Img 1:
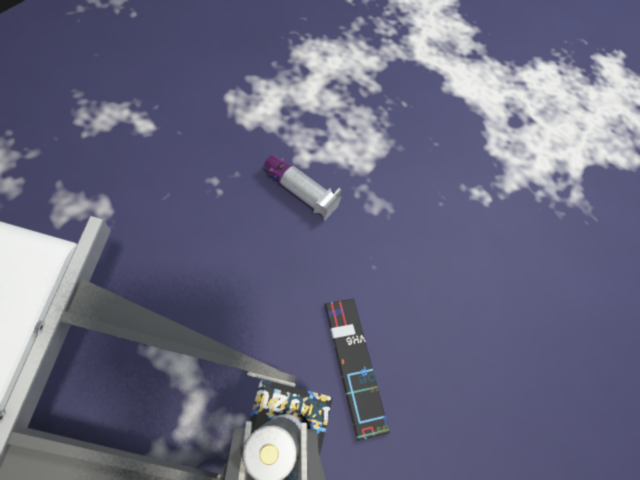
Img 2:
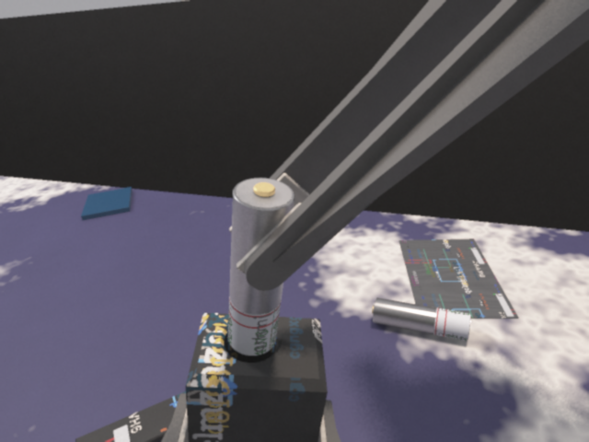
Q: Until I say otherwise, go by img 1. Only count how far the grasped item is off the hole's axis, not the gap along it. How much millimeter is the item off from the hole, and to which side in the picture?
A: 2.2 mm to the left
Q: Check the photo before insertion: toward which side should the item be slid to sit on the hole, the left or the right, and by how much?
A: The right, 2.2 mm
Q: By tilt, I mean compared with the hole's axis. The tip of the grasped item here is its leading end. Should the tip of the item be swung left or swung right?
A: It should be swung left.
